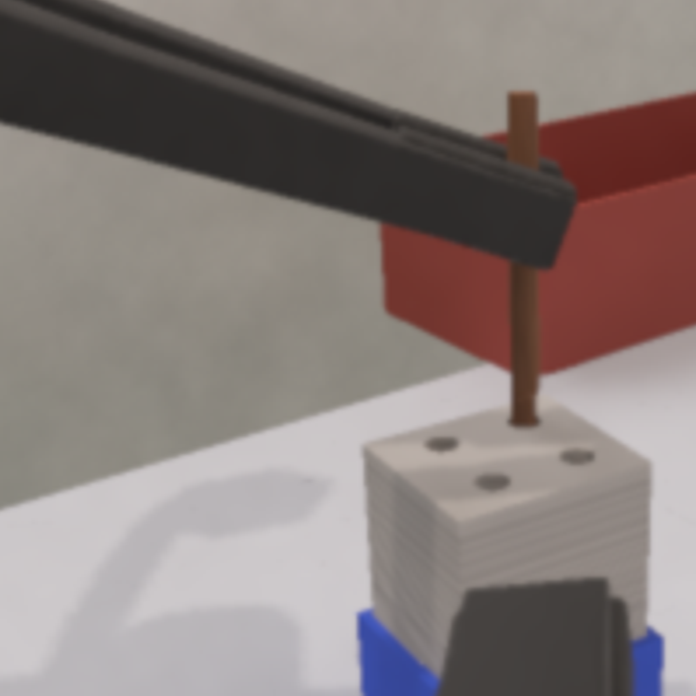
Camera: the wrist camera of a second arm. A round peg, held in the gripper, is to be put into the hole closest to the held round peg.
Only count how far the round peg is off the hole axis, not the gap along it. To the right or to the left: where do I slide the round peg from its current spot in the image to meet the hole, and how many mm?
To the left, 7.0 mm
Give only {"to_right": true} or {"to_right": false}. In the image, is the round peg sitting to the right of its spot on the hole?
{"to_right": true}
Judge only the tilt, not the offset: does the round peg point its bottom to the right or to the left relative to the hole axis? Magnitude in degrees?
0 deg
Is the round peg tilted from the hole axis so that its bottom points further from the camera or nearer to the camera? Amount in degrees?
Nearer, 8 deg
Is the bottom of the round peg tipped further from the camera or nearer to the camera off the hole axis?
Nearer
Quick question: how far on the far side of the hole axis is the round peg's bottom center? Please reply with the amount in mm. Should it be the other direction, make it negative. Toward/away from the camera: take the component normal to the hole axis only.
0.7
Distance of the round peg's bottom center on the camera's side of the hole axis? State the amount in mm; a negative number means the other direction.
-0.7
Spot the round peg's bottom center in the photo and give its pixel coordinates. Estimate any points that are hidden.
[525, 400]
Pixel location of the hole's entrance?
[492, 481]
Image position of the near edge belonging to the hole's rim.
[492, 490]
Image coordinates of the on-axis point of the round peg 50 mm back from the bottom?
[522, 153]
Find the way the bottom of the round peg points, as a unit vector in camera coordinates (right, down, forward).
[0.00, 0.96, 0.29]
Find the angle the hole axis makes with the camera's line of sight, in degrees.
62 deg
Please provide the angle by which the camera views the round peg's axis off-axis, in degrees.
74 deg
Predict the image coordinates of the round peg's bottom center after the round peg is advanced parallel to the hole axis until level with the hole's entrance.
[526, 479]
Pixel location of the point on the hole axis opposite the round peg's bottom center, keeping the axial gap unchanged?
[490, 402]
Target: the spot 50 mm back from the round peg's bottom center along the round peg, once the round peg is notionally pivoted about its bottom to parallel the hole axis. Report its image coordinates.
[523, 160]
